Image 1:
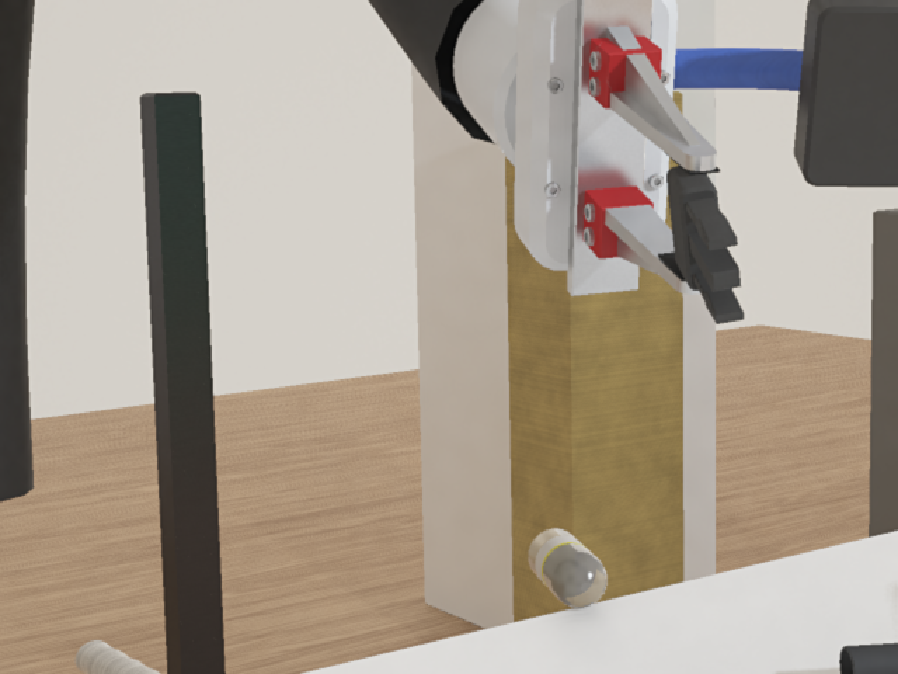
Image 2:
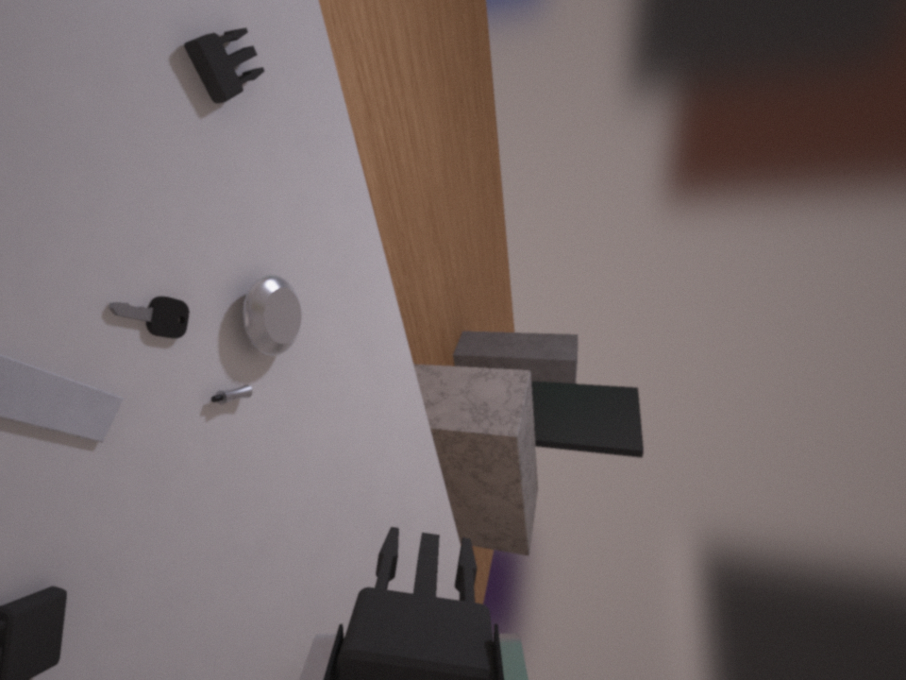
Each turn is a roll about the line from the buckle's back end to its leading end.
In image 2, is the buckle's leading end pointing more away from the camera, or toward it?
away
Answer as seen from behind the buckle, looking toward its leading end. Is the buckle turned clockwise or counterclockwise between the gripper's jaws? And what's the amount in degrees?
clockwise, 9°
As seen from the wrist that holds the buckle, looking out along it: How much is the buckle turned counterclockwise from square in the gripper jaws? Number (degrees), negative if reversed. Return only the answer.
-9
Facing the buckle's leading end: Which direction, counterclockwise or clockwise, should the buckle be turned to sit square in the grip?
clockwise
